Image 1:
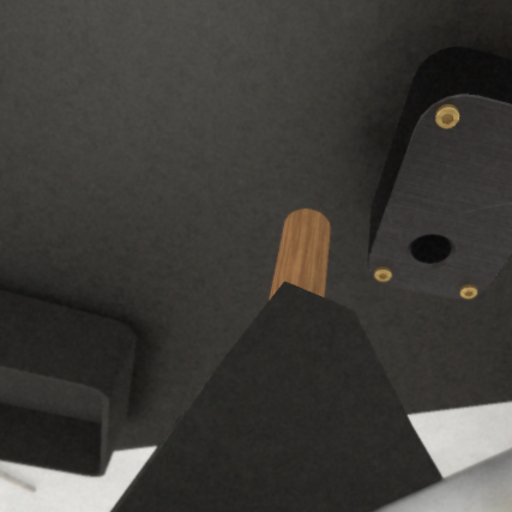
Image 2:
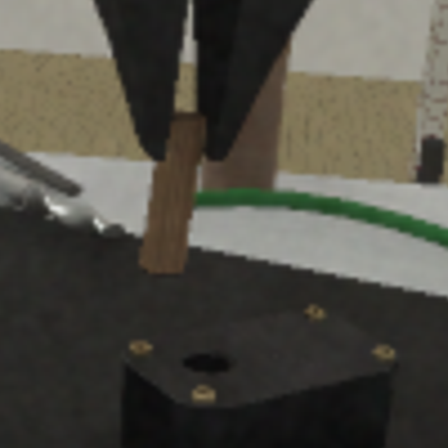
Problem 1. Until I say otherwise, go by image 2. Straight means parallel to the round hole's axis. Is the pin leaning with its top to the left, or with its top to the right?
Top to the right

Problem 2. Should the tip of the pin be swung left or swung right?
It should be swung right.

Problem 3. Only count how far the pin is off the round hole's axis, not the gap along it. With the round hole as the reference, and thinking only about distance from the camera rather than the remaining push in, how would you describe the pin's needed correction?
Closer to the camera

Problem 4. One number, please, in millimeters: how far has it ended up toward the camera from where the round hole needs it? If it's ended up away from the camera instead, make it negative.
-32.5 mm

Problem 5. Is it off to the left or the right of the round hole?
left

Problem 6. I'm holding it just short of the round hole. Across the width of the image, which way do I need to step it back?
To the right.

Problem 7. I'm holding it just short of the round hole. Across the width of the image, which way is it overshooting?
To the left.

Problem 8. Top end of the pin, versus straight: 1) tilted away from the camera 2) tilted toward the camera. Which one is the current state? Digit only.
1
